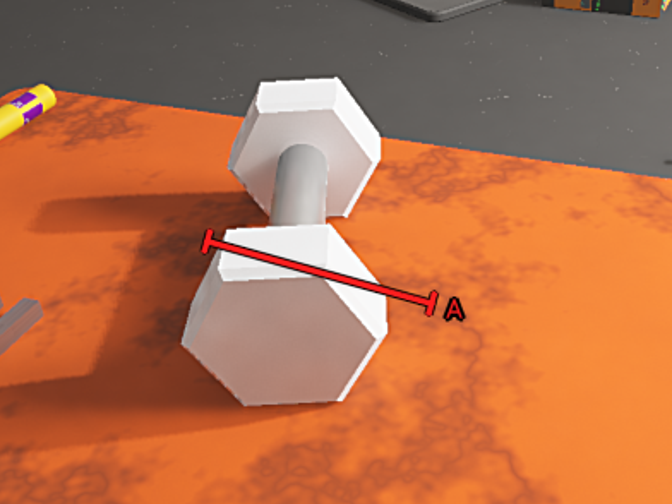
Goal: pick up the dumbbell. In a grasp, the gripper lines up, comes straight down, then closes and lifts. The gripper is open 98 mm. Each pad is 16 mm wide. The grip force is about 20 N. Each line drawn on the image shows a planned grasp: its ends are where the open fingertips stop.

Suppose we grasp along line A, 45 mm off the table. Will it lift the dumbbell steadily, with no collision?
No.
